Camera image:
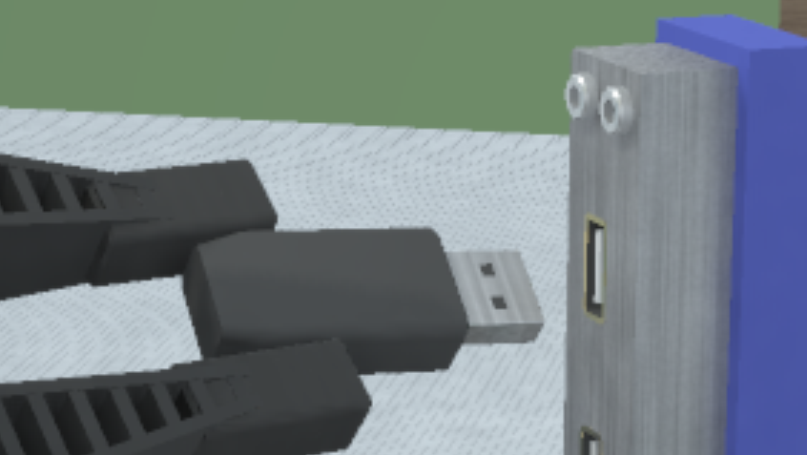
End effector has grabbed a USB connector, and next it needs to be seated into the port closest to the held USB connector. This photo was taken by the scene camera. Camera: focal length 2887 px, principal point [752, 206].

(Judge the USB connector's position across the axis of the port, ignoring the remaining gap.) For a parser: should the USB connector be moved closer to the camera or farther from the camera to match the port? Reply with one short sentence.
It should be moved closer to the camera.

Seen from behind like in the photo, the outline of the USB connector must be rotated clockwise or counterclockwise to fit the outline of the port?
clockwise

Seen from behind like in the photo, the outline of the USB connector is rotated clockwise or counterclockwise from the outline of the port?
counterclockwise

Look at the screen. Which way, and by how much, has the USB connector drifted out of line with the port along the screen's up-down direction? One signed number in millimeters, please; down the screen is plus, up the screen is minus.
+2.6 mm

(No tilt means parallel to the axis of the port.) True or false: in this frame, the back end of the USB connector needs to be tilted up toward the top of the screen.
False

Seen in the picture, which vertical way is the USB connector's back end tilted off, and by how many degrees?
Up, 4°

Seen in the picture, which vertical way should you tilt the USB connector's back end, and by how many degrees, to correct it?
Down, 4°
